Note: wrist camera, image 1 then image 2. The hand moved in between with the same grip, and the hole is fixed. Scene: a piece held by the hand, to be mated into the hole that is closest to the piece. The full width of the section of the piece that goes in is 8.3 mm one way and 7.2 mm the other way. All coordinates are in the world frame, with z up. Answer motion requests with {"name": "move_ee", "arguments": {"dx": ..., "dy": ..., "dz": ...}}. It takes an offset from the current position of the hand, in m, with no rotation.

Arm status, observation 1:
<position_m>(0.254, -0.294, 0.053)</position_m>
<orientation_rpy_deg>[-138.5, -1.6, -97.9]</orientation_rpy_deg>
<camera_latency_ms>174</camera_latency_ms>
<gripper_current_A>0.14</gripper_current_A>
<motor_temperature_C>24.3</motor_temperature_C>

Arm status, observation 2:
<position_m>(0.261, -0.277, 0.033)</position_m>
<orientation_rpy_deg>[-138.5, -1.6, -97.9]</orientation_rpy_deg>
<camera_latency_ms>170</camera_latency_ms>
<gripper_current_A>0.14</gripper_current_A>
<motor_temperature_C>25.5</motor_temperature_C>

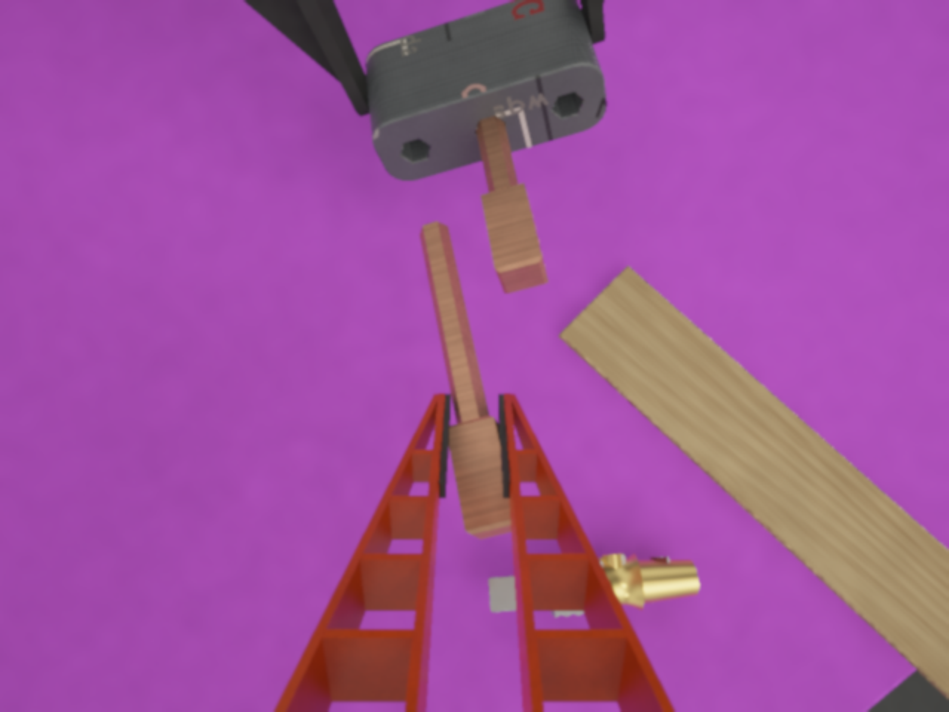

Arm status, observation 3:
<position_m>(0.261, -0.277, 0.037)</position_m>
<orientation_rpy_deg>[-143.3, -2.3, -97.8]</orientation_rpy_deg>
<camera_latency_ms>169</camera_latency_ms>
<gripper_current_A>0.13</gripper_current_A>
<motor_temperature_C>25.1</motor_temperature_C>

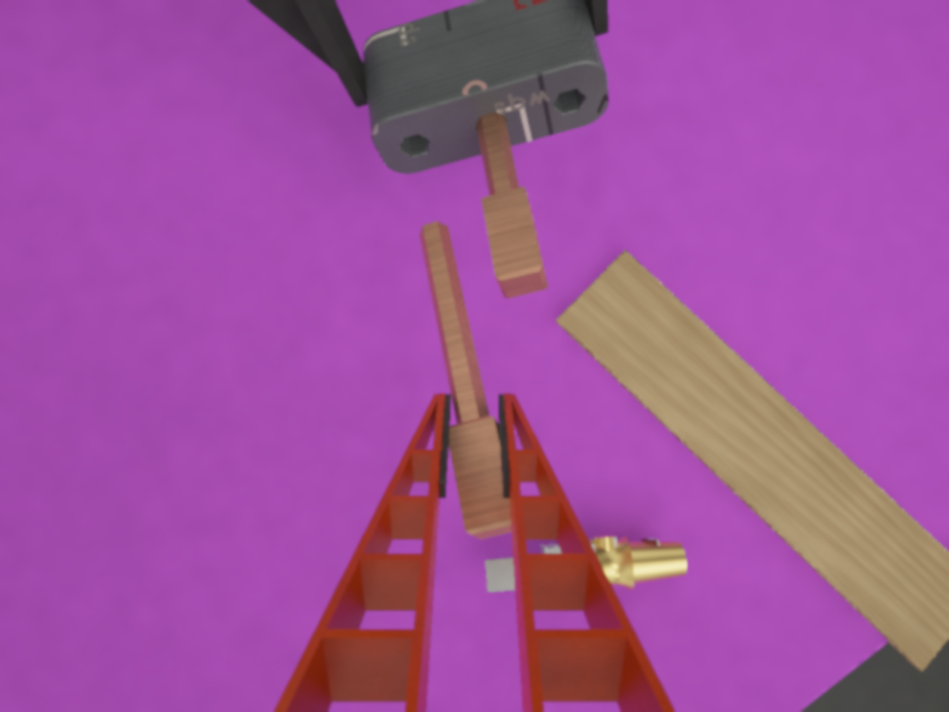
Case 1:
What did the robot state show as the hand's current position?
(0.261, -0.277, 0.037)

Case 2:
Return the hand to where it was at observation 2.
{"name": "move_ee", "arguments": {"dx": 0.000, "dy": 0.000, "dz": -0.004}}

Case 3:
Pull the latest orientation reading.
[-143.3, -2.3, -97.8]

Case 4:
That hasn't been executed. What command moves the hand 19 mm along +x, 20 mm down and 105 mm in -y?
{"name": "move_ee", "arguments": {"dx": 0.019, "dy": -0.105, "dz": -0.020}}
